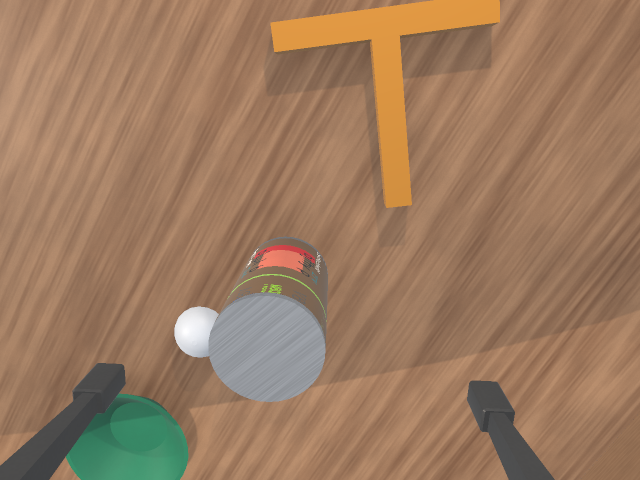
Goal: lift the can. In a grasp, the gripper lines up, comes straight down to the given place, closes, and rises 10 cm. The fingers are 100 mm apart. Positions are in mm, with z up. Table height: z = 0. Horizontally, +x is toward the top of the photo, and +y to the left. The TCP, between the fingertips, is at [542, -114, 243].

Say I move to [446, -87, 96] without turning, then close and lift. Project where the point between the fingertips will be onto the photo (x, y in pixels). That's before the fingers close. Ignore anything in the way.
[271, 389]

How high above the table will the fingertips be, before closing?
96 mm

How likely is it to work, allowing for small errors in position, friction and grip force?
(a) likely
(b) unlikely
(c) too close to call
b

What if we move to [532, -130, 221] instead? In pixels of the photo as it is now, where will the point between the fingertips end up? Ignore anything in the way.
[346, 373]

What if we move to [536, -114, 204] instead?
[303, 340]

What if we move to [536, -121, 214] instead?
[322, 353]

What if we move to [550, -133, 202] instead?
[355, 303]

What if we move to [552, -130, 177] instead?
[345, 274]

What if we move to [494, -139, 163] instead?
[361, 381]

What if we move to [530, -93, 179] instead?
[258, 324]
